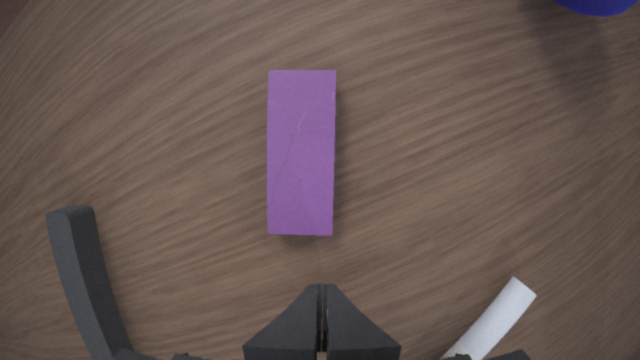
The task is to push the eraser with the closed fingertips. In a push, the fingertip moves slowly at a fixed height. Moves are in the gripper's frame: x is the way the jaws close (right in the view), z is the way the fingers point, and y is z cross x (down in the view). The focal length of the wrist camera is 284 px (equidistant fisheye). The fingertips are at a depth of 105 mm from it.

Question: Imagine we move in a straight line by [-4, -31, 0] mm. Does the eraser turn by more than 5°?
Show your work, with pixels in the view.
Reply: The push goes from [322, 293] to [310, 218].
In the view, it goes mostly up.
The center of mass is at [301, 152].
The push's line passes through the center of mass.
Pushing up, through the center of mass, slides it with almost no turn.
Answer: No

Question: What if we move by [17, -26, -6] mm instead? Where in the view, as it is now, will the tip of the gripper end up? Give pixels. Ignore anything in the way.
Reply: [370, 235]

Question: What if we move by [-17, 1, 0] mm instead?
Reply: [277, 293]

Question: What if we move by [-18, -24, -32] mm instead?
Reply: [253, 276]
